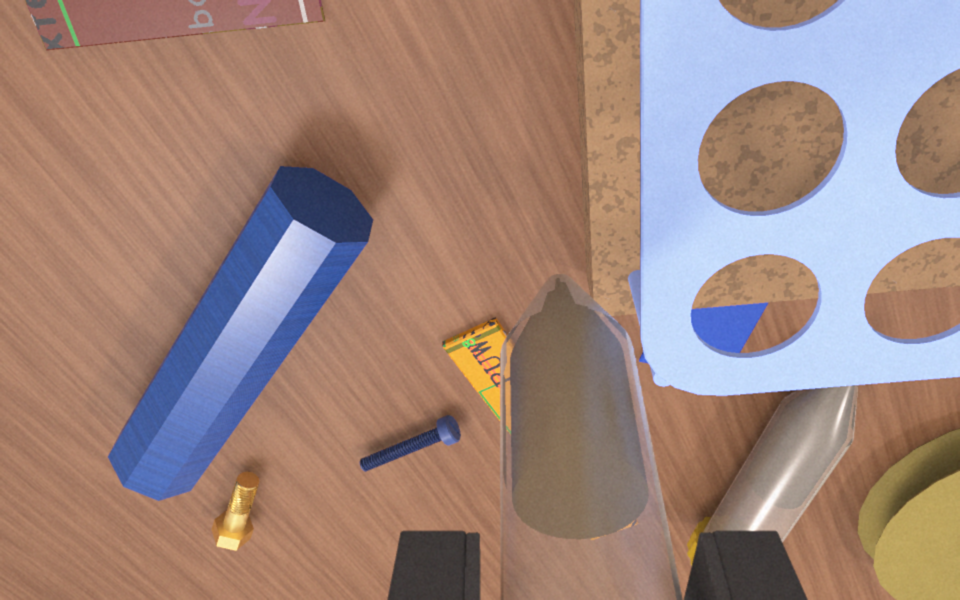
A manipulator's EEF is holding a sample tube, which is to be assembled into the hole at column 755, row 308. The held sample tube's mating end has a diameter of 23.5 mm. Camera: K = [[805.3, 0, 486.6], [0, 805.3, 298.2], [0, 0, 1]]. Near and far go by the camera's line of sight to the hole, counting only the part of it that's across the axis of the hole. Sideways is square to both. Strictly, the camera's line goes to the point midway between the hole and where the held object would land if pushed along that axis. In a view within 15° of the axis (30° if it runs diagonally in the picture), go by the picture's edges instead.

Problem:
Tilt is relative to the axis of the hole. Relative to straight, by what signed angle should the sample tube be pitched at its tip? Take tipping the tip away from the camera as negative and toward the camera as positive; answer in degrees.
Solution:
-3°
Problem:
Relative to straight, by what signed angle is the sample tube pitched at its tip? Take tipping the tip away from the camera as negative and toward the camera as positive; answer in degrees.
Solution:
+3°
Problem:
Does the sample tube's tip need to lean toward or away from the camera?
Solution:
It needs to lean away from the camera.
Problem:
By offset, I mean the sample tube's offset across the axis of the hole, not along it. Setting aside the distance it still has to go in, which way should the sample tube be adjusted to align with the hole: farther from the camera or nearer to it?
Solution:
Farther
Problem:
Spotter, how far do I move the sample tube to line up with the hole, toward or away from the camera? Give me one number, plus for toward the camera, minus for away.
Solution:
-21.6 mm
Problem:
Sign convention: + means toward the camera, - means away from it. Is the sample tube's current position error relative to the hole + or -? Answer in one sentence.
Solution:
The error is +.
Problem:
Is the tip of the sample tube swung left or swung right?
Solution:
It's swung right.
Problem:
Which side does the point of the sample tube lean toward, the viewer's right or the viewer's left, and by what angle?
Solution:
The viewer's right, 2°
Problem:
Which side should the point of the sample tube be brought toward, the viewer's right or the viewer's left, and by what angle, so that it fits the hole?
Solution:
The viewer's left, 2°
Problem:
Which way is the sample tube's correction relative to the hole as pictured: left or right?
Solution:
Right
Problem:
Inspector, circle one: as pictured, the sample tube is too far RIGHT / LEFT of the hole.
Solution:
Left
